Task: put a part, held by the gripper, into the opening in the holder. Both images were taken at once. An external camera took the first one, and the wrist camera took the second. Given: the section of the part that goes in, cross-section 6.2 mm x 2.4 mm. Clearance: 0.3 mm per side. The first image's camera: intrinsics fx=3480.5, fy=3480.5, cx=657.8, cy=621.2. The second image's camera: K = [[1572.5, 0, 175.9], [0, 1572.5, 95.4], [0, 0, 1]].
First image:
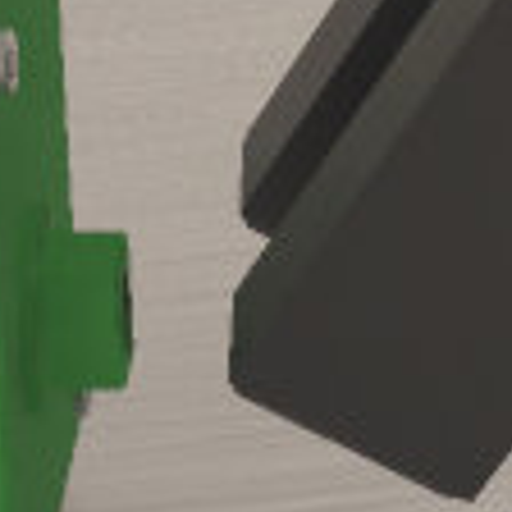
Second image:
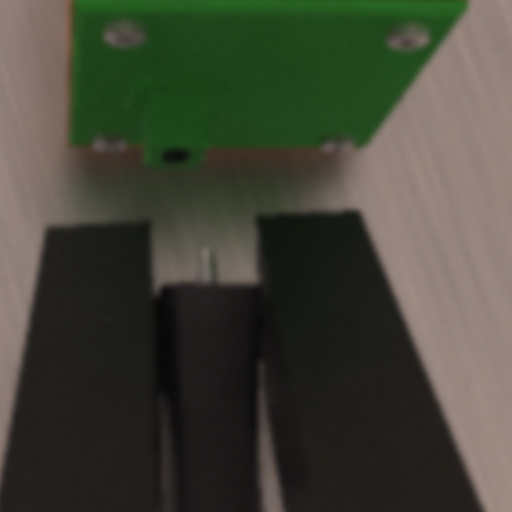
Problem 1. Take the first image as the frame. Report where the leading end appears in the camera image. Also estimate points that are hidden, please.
[278, 297]
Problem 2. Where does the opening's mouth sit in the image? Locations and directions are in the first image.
[127, 311]
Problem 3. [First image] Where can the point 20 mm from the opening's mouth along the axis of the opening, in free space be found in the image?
[380, 316]
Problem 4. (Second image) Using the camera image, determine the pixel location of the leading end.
[206, 251]
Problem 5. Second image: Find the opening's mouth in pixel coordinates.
[175, 156]
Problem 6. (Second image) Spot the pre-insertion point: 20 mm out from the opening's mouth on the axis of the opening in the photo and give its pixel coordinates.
[178, 321]
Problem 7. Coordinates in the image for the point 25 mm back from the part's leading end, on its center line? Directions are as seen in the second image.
[211, 465]
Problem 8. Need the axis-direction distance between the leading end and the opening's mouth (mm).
11.7 mm
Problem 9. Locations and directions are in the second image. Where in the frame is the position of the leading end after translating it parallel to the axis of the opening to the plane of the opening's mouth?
[204, 157]
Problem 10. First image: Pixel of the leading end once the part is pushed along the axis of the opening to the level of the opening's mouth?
[131, 294]
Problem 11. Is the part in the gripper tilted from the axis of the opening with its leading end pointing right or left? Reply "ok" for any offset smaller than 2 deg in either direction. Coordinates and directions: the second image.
ok
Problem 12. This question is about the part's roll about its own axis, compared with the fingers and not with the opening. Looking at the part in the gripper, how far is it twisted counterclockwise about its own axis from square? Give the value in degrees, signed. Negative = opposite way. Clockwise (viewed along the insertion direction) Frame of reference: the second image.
-6
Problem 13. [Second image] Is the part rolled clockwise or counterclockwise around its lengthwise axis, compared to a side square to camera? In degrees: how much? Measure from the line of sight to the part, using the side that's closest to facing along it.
Hard to tell from this view: somewhere between 23 deg clockwise and 10 deg counterclockwise. A closer look or another angle would help.
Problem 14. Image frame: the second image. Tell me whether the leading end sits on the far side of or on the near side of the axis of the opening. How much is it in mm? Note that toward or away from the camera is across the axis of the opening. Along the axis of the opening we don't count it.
Far side, 0.6 mm
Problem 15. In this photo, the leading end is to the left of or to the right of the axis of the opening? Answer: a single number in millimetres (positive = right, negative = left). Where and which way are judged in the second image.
+3.5
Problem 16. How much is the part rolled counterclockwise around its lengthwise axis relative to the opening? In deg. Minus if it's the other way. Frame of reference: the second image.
-1
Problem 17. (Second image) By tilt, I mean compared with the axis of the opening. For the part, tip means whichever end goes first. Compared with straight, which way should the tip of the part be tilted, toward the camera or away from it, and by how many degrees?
Toward the camera, 2°
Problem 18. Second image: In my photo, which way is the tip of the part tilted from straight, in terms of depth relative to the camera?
Away from the camera
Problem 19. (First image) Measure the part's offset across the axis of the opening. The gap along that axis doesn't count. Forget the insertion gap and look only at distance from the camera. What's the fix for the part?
Move it toward the camera.
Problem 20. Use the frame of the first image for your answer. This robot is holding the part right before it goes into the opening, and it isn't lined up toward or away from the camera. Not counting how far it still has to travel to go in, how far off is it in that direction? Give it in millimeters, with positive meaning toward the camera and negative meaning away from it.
-3.2 mm
